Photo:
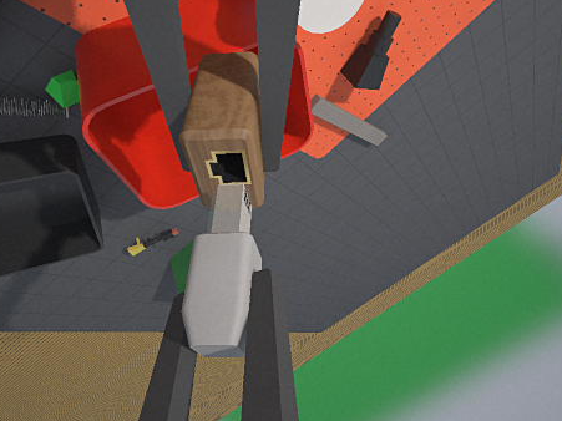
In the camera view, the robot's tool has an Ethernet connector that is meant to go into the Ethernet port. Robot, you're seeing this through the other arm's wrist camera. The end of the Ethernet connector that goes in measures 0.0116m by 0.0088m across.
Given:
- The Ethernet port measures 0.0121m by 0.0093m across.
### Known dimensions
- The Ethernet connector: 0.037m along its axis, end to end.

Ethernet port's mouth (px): (231, 168)
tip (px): (235, 195)
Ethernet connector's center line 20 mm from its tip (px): (227, 267)
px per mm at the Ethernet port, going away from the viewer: 2.4
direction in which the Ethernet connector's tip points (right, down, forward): [0.01, -0.77, 0.63]
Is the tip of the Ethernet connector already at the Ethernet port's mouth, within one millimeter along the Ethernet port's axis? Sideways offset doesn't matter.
no
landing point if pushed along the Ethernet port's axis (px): (237, 175)
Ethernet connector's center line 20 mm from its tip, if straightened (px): (228, 264)
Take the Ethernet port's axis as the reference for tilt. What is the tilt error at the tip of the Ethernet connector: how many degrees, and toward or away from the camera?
4.9° toward the camera
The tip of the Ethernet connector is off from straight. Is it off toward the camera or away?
toward
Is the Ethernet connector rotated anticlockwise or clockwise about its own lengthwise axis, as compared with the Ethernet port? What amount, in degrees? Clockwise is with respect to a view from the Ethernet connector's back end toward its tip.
anticlockwise, 3.5°
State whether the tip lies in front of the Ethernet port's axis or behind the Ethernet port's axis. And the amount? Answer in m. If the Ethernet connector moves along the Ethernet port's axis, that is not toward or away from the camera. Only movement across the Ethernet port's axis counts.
behind, 0.0028 m
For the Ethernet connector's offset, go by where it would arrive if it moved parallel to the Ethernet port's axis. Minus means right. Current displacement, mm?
-1.8 mm
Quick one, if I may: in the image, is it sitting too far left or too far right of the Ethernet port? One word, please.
right
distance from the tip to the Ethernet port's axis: 0.0033 m
